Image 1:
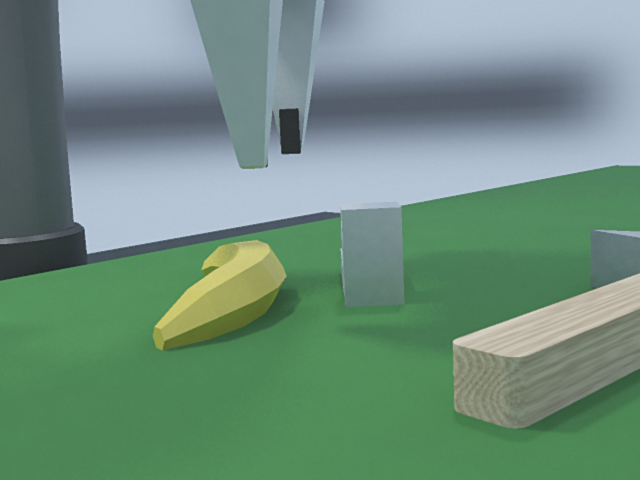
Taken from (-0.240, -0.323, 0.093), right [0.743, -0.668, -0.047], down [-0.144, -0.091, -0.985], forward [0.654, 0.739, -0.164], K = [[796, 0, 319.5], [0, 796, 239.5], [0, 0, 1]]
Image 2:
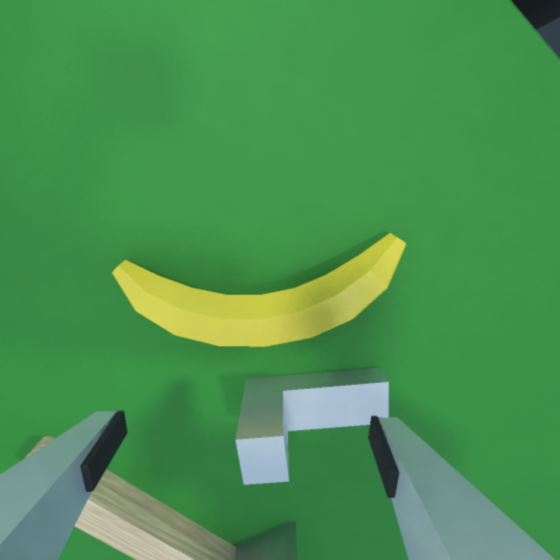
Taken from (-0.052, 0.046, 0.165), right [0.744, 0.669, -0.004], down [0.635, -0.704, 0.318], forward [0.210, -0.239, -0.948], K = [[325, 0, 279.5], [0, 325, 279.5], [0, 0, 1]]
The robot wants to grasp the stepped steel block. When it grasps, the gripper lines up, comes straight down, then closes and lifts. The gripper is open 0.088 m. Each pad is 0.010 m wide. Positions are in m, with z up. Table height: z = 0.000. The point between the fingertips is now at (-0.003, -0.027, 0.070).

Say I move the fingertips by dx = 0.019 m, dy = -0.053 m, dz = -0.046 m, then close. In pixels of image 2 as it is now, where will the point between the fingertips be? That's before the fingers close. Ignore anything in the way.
(220, 439)

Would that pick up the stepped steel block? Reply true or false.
true
